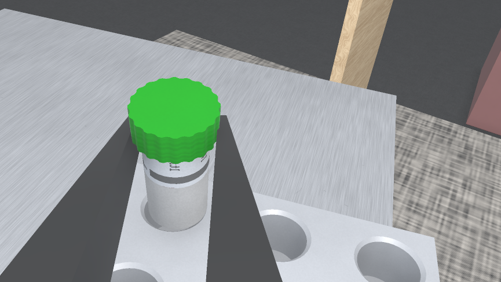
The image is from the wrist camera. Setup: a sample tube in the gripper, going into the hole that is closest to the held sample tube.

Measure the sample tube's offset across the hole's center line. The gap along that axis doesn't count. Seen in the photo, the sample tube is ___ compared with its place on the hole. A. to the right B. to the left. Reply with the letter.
A

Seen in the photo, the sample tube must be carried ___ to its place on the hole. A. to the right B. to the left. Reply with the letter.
B

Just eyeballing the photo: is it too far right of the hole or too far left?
It's too far right.

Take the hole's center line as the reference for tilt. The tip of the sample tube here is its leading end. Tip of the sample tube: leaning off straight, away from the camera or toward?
Away

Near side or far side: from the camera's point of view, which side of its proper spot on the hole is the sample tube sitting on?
Near side

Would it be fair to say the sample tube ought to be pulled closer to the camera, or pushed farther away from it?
pushed

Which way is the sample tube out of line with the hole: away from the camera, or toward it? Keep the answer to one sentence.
It is out of line toward the camera.

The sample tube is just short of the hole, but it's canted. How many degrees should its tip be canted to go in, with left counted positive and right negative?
+2°
